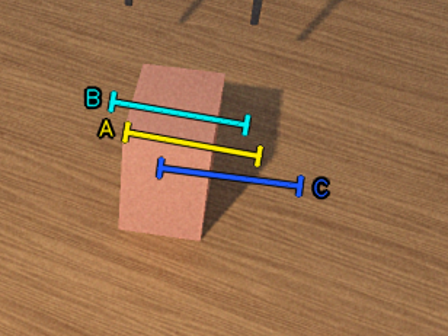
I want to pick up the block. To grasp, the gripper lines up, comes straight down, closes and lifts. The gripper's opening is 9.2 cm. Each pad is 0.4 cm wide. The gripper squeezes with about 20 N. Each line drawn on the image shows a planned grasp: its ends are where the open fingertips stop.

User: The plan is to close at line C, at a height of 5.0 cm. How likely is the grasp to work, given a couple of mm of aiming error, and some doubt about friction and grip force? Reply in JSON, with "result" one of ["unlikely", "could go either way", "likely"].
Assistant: {"result": "unlikely"}
